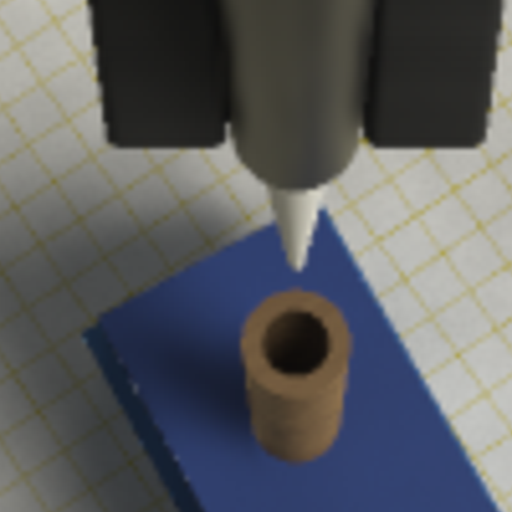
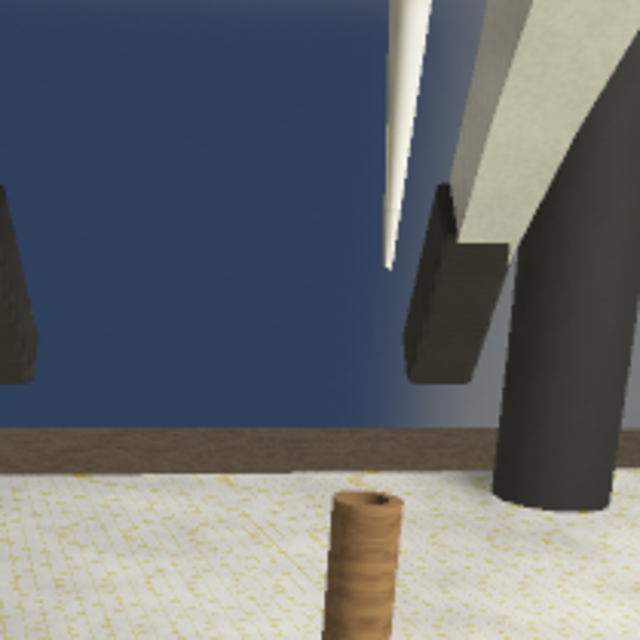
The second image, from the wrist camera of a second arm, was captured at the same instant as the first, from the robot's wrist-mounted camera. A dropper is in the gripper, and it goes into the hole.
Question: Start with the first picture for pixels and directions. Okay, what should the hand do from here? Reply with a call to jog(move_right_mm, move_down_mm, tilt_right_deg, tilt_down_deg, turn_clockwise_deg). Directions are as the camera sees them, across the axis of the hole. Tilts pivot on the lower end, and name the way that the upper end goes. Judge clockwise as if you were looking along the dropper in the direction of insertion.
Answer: jog(0.0, 0.0, 0, 0, 0)
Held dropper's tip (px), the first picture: x=296, y=262
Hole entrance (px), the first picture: x=296, y=343
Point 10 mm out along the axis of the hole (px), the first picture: x=296, y=327
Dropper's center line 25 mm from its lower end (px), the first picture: x=296, y=198
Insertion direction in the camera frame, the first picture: [0.00, 0.17, 0.99]
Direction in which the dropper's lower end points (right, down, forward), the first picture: [0.00, 0.17, 0.99]
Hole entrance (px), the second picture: x=367, y=498
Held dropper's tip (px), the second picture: x=387, y=268
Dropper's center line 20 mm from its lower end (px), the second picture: x=397, y=151
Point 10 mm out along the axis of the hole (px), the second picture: x=372, y=447
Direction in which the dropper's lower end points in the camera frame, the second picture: [-0.05, 0.96, 0.26]
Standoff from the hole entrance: 43 mm
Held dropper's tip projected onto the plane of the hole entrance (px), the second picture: x=367, y=498
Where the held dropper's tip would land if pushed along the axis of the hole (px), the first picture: x=296, y=343
